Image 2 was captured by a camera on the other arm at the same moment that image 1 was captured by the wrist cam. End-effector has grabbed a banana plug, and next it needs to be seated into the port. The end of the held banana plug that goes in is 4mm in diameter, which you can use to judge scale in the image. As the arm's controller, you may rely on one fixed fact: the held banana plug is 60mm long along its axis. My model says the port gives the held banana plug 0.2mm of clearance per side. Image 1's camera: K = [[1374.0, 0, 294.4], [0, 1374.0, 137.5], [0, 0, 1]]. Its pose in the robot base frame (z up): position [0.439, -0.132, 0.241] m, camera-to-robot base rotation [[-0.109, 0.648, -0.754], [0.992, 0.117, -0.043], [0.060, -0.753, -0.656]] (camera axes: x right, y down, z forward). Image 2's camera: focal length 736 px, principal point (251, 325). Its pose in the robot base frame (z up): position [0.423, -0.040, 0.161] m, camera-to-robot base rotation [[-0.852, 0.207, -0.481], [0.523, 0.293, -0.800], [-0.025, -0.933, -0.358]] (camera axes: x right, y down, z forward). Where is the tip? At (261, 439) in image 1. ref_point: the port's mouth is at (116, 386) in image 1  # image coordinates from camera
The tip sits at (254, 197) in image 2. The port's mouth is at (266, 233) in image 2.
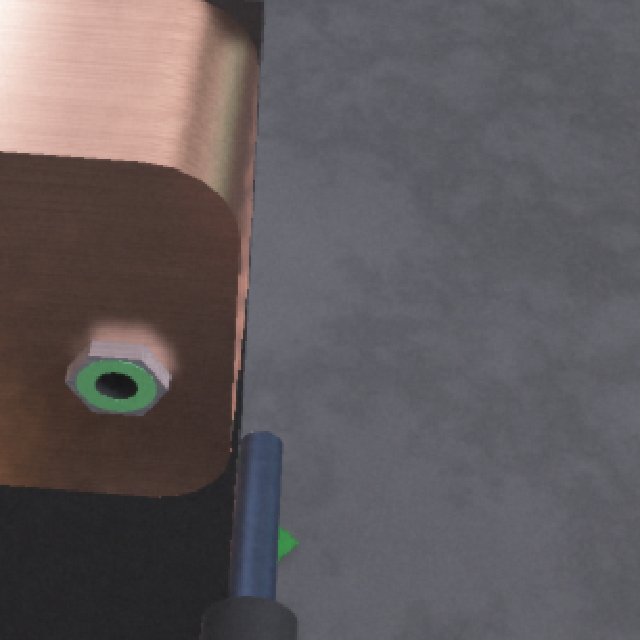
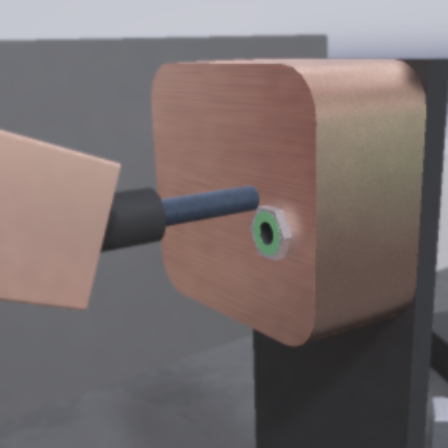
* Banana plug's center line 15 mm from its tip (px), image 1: (252, 588)
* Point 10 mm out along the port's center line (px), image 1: (101, 467)
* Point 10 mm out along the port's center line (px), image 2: (221, 242)
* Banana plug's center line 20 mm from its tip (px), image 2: (139, 216)
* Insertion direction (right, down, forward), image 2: [0.82, -0.22, 0.53]
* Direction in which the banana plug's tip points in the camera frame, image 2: [0.81, -0.23, 0.54]
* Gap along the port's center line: 13.3 mm
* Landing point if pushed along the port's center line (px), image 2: (320, 187)
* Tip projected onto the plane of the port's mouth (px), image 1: (270, 328)
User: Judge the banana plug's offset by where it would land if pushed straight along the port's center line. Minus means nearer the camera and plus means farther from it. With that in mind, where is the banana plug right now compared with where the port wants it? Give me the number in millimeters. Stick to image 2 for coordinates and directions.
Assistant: -17.7 mm
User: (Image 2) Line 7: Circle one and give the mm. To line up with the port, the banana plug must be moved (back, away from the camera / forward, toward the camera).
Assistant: Back, away from the camera, 17.7 mm
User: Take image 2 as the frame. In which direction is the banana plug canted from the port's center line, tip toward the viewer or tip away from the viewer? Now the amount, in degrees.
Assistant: Away, 1 degree
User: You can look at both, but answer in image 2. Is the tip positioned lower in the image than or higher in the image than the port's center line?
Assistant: Higher
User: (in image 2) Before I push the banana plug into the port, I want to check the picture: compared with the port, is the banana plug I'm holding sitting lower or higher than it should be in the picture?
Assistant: higher
